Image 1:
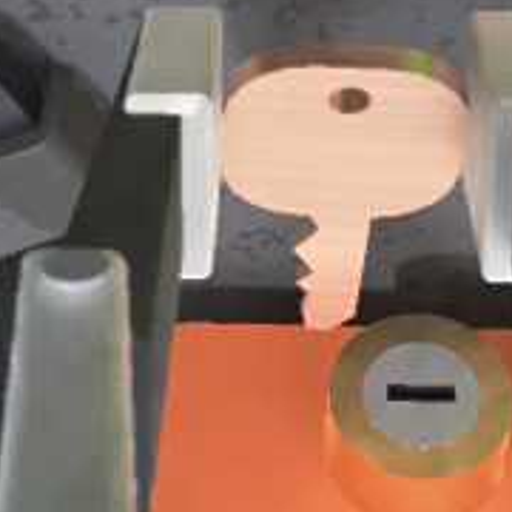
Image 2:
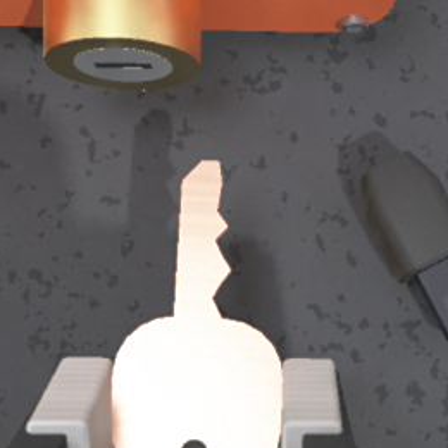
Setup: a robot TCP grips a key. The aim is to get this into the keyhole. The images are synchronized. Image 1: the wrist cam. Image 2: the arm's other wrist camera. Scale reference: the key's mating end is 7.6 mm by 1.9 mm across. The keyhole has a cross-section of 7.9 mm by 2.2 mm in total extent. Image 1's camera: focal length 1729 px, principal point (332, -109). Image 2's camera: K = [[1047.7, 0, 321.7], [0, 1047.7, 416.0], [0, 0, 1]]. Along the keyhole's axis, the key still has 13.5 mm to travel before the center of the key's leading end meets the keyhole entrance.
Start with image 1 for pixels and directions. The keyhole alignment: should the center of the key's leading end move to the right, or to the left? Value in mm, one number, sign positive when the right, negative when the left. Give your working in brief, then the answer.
Leading end at (317, 321), keyhole at (421, 393)
Gap along the axis ≈ 13.5 mm
Pushed straight in, it lands at (314, 389)
Its miss has a component of 107.2 px to the left
Scale that way ≈ 8.73 px/mm
Offset = 107.2 / 8.73 = 12.3 mm
=> 12.3
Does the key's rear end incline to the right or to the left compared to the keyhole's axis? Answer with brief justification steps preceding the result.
Leading end at (317, 321)
30 mm back along its center line: (339, 157)
If it were straight, that would be at (324, 145)
The difference has a component of 16.5 px to the right
At about 10.24 px/mm, that's 16.5 / 10.24 = 1.6 mm
Its rear end leans asin(1.6 / 30) = 3° that way, so its leading end points to the left
=> right
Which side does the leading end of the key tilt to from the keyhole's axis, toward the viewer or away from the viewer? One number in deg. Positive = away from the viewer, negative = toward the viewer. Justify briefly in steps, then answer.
If it were straight, the key would be seen about 34° from end-on
It's seen about 31° from end-on
Its rear end leans 34 - 31 = 3° toward the viewer, so its leading end points away from the viewer
=> 3
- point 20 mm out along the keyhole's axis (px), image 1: (433, 291)
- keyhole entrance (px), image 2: (123, 65)
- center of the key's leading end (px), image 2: (211, 163)
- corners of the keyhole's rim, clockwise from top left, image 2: (93, 62), (150, 63), (152, 68), (96, 67)
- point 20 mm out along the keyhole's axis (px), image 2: (122, 207)
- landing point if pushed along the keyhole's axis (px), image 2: (211, 67)
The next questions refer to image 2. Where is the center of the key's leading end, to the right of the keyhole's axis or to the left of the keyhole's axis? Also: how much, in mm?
12.3 mm right
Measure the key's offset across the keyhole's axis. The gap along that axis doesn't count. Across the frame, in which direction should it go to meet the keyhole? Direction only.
left
